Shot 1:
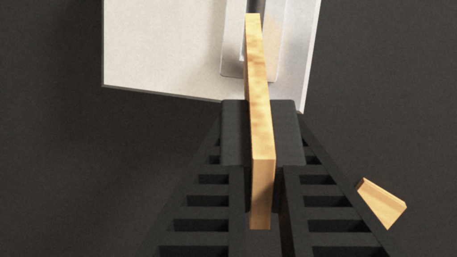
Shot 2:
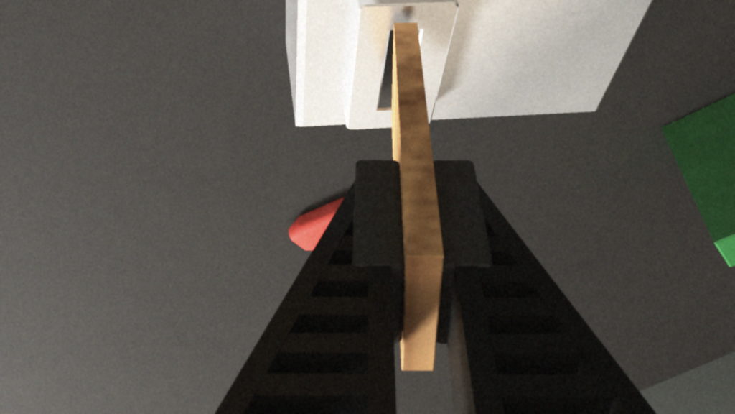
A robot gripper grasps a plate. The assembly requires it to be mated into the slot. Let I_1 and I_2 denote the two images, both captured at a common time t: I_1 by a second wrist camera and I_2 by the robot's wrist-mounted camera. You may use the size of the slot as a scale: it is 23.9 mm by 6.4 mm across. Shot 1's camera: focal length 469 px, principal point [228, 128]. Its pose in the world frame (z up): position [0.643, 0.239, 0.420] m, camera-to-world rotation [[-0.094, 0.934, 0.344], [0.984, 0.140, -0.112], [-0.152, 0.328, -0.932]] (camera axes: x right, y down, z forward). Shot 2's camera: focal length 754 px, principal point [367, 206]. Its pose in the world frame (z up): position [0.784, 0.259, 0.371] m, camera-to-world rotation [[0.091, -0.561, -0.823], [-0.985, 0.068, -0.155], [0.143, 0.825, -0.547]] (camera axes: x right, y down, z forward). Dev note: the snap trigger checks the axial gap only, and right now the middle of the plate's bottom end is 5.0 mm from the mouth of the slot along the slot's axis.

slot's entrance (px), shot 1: [253, 26]
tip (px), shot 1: [251, 44]
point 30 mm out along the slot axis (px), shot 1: [242, 39]
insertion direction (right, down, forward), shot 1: [0.15, -0.33, 0.93]
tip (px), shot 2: [403, 71]
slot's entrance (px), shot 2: [398, 72]
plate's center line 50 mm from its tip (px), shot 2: [414, 221]
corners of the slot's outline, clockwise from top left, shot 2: [390, 31], [420, 30], [405, 108], [378, 109]
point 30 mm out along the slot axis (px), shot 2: [423, 182]
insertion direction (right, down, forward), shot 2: [-0.14, -0.82, 0.55]
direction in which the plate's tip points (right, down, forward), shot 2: [0.00, -0.61, 0.79]
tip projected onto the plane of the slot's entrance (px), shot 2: [399, 54]
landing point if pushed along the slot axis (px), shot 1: [252, 41]
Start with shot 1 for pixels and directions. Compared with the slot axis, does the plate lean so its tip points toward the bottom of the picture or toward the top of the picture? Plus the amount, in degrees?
up, 19 degrees
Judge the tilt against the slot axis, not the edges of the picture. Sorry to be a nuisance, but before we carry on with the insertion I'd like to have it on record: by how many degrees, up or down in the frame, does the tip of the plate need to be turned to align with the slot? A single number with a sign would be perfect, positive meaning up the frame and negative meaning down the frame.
-19°
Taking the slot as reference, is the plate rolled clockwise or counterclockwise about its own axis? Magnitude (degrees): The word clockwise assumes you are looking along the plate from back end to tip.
counterclockwise, 4 degrees
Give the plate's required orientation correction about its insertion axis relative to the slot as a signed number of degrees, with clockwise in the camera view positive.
4°
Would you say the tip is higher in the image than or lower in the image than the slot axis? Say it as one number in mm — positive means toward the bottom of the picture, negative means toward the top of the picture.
5.3
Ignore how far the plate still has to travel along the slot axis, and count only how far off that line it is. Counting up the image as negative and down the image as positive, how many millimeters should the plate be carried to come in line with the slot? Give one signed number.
-5.3 mm
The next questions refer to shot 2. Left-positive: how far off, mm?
-1.2 mm
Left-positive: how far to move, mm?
1.2 mm
